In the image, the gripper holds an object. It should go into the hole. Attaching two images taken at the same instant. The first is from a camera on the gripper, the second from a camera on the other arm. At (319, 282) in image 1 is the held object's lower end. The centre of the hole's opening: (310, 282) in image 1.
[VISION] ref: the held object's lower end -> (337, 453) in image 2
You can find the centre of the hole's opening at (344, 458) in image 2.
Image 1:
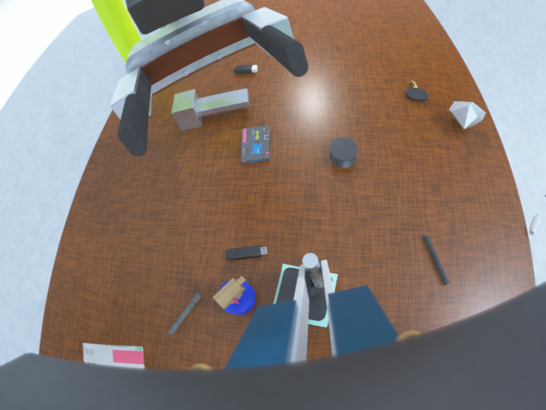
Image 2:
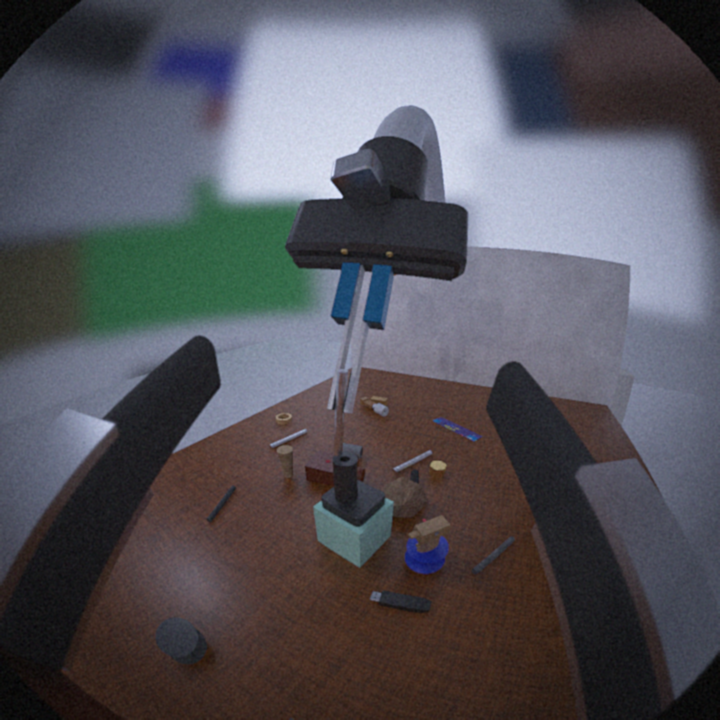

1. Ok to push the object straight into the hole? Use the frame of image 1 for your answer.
Not yet. Tilt the object's rear end 5.1° to the right, pivoting on its tip. Move the object 6 mm to the left and 1 mm toward the top of the picture. Then guide it straight in.
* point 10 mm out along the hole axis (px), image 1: (309, 279)
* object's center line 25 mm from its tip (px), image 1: (316, 276)
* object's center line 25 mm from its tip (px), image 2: (339, 425)
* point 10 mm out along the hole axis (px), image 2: (344, 447)
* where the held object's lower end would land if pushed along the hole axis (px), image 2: (337, 456)
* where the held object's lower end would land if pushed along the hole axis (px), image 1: (319, 283)
